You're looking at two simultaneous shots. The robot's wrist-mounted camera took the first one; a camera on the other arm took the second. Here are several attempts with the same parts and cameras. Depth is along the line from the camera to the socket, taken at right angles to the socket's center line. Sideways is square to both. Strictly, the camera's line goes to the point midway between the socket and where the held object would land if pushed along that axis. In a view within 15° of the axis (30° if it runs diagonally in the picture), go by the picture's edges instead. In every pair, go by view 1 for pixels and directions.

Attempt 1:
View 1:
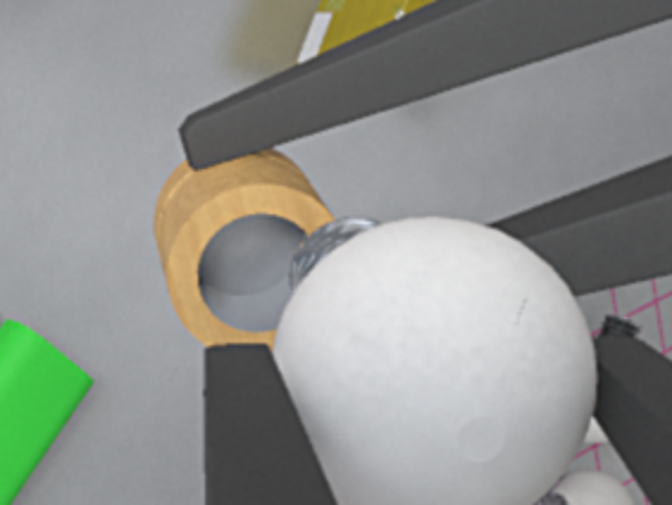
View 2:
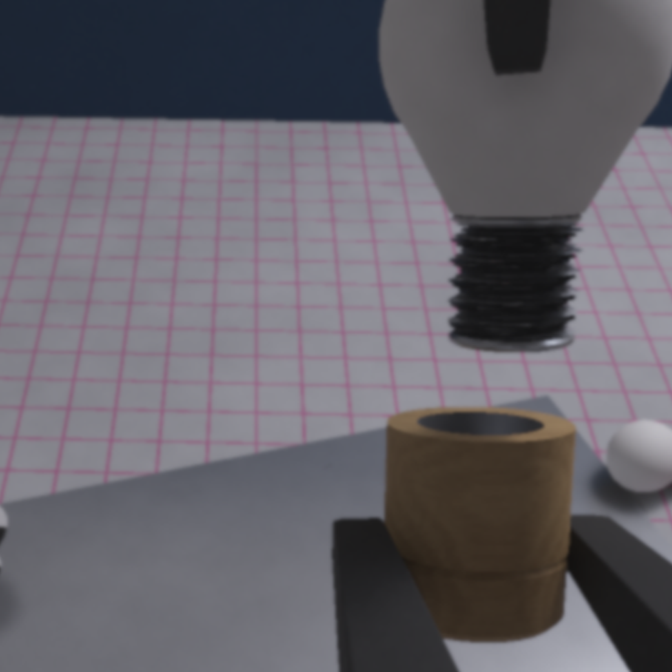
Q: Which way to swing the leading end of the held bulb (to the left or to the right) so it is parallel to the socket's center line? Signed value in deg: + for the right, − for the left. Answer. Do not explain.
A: 3

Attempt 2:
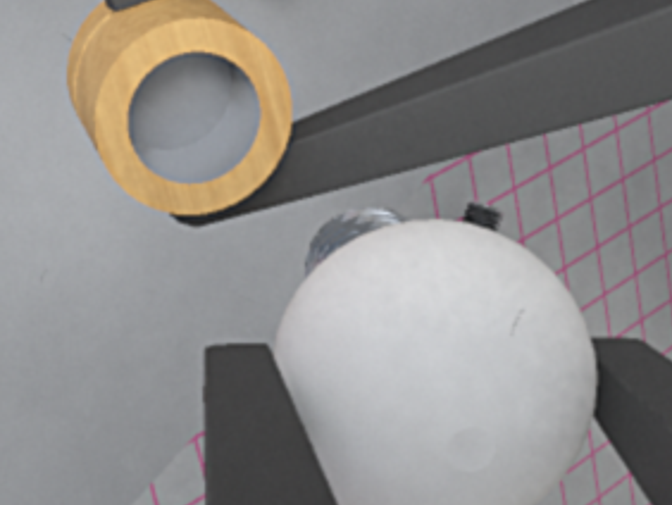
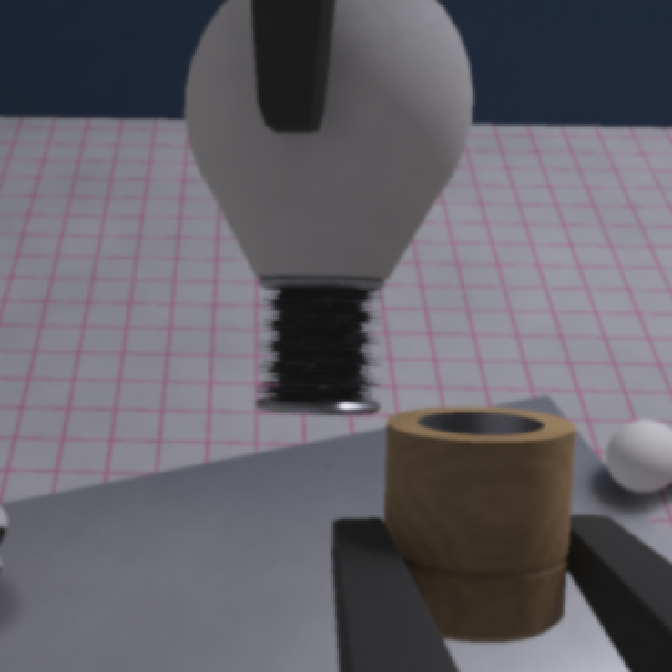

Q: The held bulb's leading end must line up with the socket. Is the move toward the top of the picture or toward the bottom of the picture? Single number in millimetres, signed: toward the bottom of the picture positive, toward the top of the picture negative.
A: -16.3

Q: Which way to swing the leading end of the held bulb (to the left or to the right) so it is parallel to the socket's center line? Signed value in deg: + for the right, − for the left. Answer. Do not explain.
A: -6

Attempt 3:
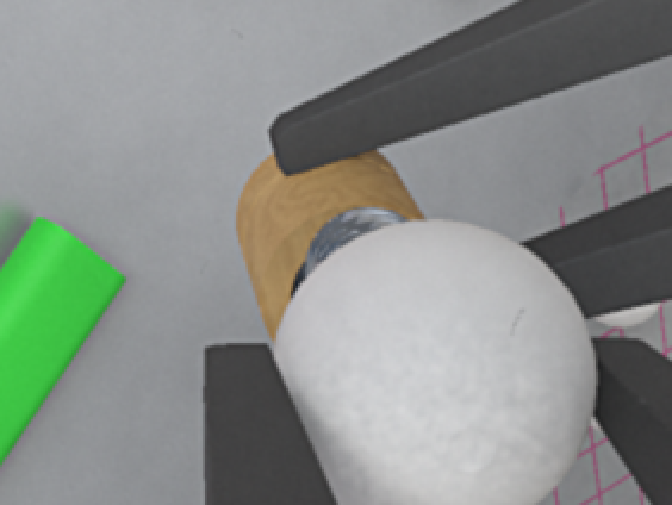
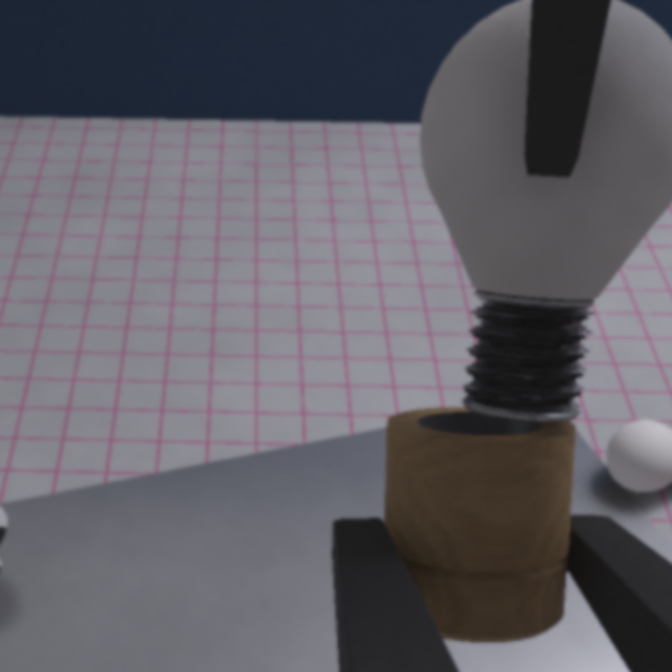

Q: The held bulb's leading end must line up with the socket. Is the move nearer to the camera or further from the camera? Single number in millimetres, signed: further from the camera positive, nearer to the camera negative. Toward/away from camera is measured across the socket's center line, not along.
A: 3.9

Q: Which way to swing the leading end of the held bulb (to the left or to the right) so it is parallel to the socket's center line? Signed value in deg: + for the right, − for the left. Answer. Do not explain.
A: 2

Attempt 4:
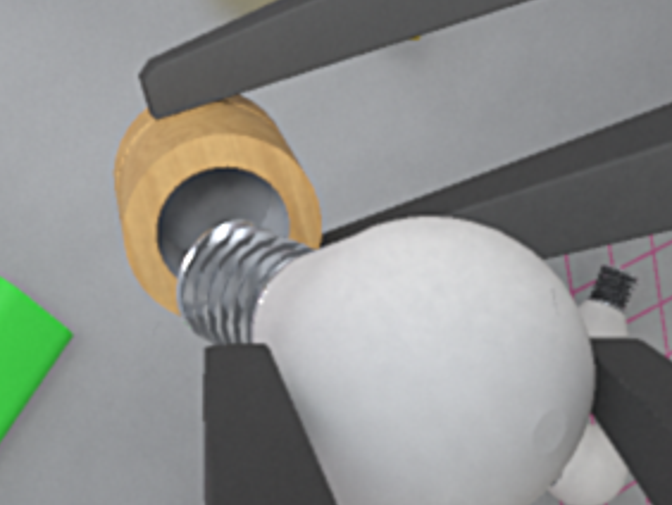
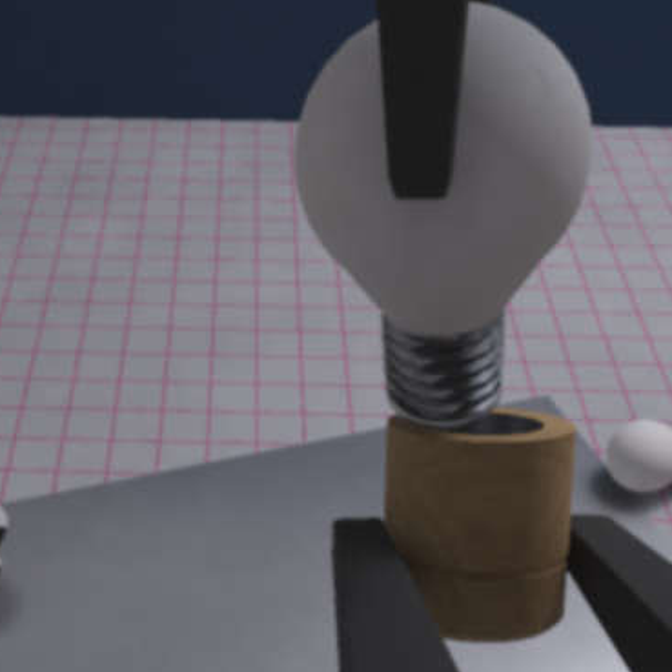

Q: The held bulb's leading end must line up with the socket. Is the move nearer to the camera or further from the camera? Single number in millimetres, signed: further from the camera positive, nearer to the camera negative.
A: -4.1

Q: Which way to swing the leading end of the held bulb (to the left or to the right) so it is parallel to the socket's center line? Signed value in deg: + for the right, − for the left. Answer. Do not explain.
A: 29

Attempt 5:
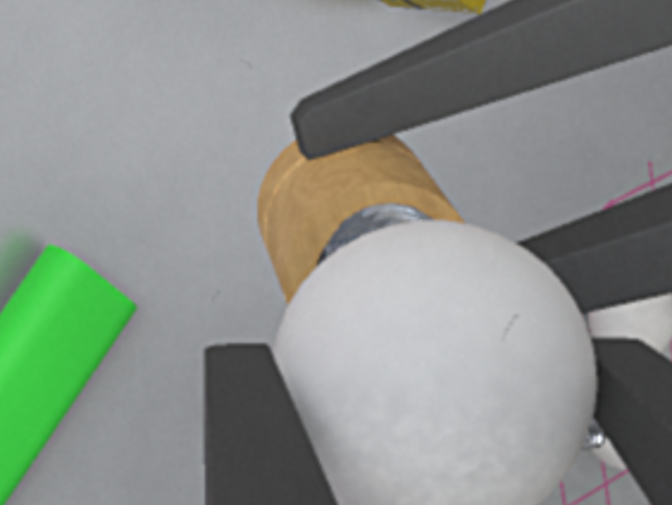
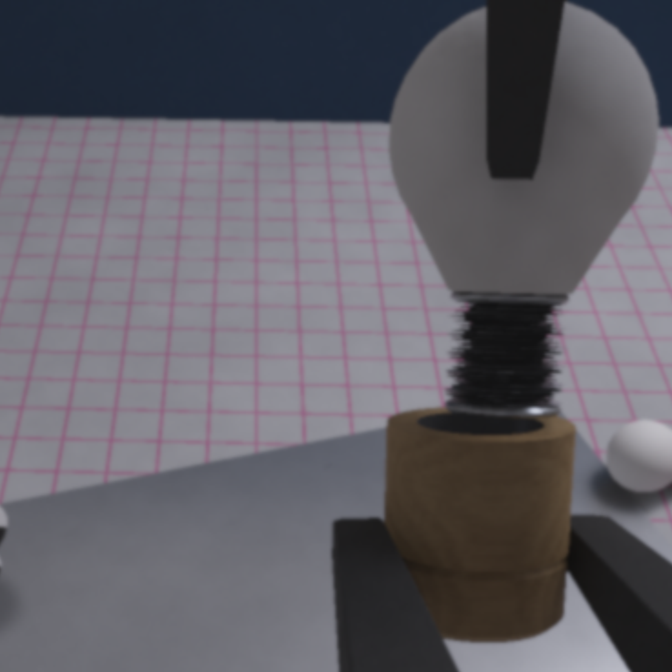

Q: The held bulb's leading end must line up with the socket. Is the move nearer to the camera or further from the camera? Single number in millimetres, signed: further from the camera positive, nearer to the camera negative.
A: 2.1

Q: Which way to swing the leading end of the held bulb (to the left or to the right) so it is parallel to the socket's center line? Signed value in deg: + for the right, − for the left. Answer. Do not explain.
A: -3
